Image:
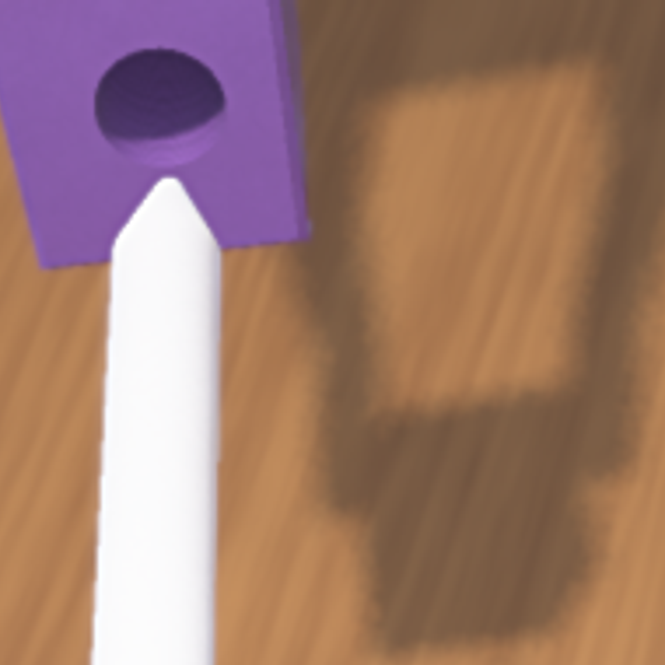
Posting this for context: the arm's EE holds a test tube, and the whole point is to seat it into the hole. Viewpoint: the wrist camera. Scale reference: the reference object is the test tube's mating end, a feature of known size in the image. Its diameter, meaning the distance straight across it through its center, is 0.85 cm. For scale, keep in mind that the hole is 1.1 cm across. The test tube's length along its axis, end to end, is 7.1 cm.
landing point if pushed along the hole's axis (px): (170, 122)
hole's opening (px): (160, 108)
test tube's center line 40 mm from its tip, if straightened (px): (163, 540)
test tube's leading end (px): (169, 188)
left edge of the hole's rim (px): (93, 106)

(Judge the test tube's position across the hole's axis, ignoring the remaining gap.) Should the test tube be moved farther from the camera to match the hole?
No

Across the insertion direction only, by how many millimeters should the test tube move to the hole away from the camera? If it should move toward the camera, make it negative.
-1.2 mm
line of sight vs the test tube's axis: 42°

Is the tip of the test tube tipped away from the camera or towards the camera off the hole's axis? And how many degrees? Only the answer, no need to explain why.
towards, 7°

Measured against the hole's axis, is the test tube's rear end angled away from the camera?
yes
